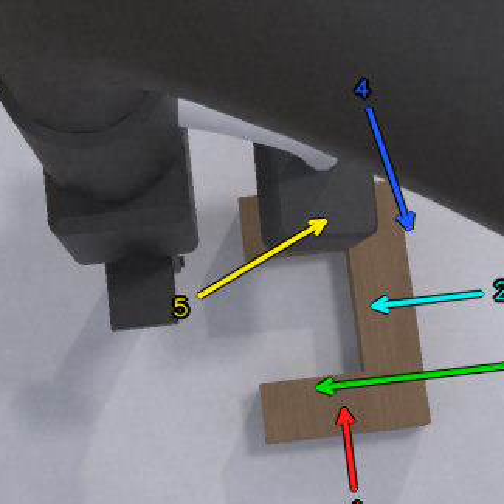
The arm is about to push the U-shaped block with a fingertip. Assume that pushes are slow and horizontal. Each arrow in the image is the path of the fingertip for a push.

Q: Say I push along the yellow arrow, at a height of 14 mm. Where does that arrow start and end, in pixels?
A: From [199, 295] to [324, 221]

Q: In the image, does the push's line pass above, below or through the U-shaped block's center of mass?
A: Above it

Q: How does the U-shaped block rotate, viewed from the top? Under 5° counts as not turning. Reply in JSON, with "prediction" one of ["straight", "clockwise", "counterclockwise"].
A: {"prediction": "clockwise"}
